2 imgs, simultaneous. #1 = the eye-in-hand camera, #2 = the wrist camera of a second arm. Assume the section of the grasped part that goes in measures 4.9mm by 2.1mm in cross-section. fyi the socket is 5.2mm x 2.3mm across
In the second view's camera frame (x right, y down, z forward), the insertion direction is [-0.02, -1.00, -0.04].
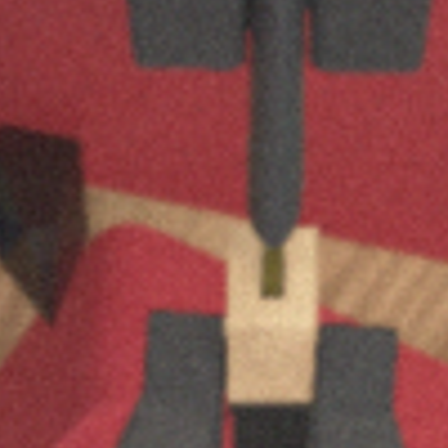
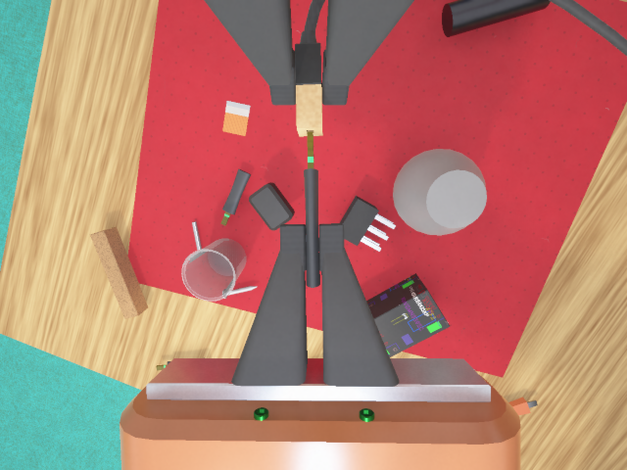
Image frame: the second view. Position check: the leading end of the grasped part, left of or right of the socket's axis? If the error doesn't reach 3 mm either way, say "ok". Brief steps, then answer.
Tip at x=310, y=133, socket at x=310, y=132
Gap along the axis ≈ 0.3 mm
Pushed straight in, it lands at x=310, y=132
Its miss has a component of 0.0 px right
Scale that way ≈ 2.73 px/mm
Offset = 0.0 / 2.73 = 0.0 mm
Answer: ok
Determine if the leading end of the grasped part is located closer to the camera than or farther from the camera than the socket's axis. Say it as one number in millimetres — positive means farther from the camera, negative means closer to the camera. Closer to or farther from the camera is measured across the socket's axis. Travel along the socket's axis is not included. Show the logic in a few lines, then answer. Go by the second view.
The second view: tip at x=310, y=133, socket at x=310, y=132
The first view: tip at x=272, y=275, socket at x=272, y=276
Let g be the gap along the axis, d the offset away from the second view's camera, and s the offset to the right in the second view
s ≈ 0.0 mm
In the second view it looks 0.3 mm out along the axis: 0.97 g + 0.24 d = 0.3
In the first view it looks 0.2 mm out along the axis: 0.56 g + 0.83 d + 0.03 s = 0.2
Solving: g = 0.3 mm, d = 0.0 mm
Answer: 0.0
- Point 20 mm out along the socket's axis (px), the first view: x=275, y=146
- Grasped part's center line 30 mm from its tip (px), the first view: x=277, y=64
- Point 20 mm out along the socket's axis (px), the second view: x=311, y=187
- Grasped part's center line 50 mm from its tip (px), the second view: x=313, y=268
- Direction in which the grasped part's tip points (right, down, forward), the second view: [-0.02, -1.00, -0.04]
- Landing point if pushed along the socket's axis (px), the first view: x=272, y=276
